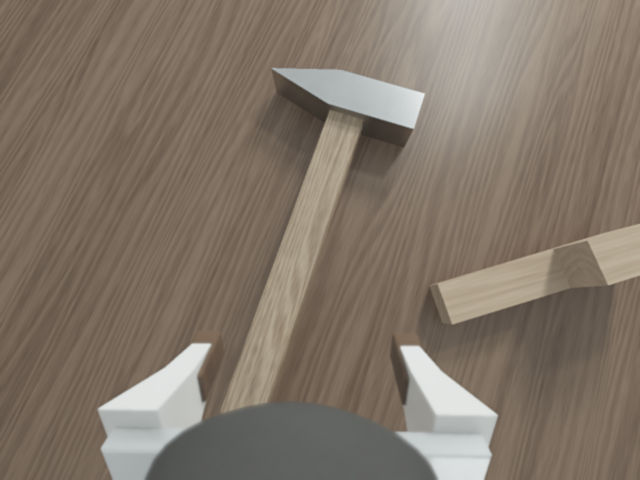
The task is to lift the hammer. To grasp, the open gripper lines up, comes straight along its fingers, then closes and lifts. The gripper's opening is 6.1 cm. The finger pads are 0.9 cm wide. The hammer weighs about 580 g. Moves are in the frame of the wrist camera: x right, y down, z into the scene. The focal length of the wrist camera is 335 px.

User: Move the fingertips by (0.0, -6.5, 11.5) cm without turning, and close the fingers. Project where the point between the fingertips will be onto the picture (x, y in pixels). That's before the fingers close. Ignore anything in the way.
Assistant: (313, 201)

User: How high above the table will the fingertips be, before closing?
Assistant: 1.0 cm

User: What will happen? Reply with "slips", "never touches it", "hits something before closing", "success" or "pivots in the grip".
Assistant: pivots in the grip

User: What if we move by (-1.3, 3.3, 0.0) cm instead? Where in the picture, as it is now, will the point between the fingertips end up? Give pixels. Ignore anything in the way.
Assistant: (270, 436)

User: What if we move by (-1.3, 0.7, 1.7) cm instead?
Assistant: (277, 349)

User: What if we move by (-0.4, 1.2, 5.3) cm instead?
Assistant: (302, 336)

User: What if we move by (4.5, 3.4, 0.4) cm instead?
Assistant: (428, 430)

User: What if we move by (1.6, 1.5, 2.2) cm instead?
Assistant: (345, 364)

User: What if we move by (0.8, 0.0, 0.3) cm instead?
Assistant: (327, 341)

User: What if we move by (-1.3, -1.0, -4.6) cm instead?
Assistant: (241, 364)

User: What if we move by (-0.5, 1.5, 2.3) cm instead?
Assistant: (296, 363)
